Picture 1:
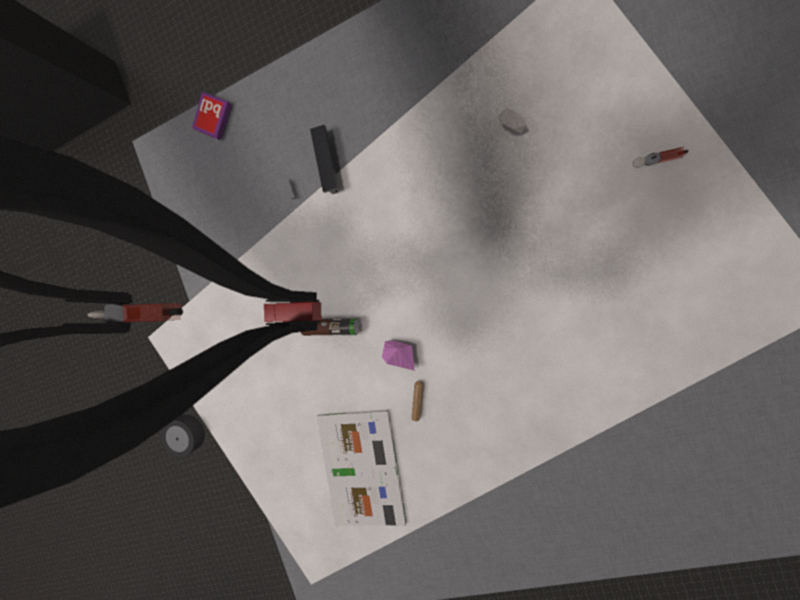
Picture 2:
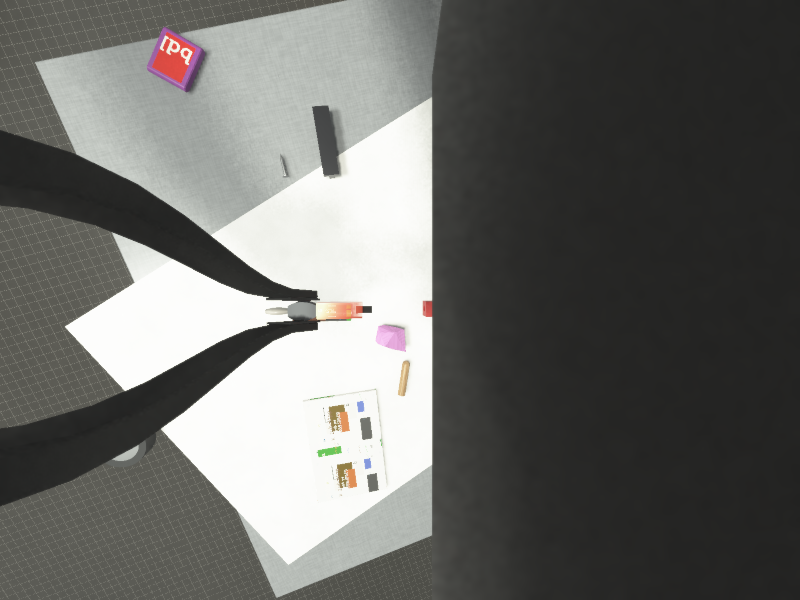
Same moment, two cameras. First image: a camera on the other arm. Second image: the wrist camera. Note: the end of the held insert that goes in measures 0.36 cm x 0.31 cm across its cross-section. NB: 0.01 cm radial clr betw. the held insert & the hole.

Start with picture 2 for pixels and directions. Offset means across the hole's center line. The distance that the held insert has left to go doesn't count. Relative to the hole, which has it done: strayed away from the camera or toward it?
toward

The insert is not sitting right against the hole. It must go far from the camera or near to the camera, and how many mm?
Far from the camera, by 19.5 mm.

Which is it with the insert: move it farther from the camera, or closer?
Move it farther from the camera, 19.5 mm.
